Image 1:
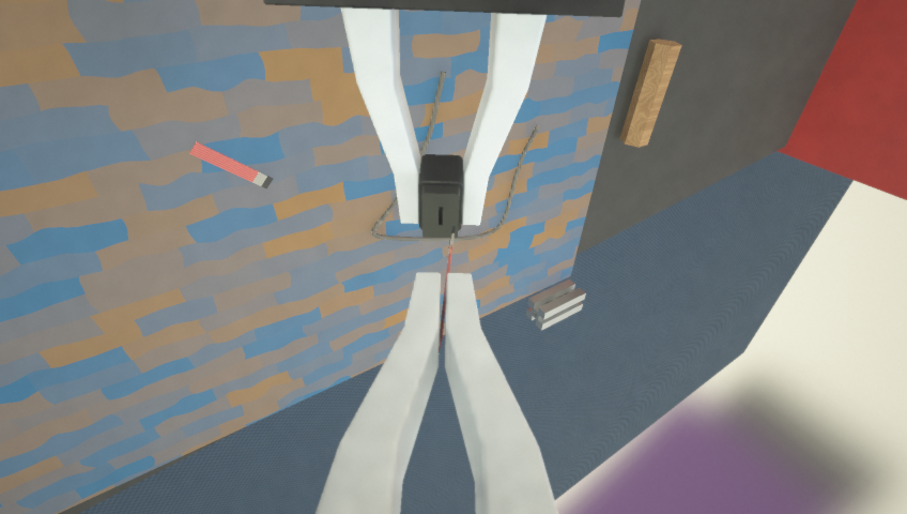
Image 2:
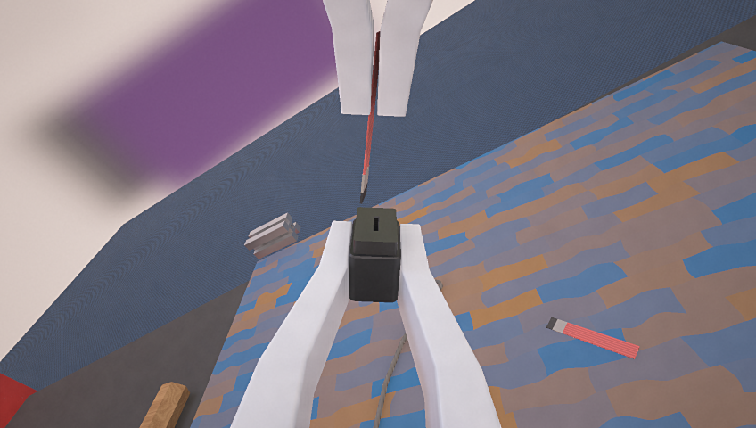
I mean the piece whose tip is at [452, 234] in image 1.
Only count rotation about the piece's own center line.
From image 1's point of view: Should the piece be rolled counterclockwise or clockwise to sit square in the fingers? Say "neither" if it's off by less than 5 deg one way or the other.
Counterclockwise
